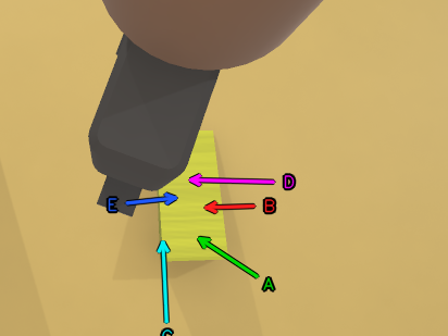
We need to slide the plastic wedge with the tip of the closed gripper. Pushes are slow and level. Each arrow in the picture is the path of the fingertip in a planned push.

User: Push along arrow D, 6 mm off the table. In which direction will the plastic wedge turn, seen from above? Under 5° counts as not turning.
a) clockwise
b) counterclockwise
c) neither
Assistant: b
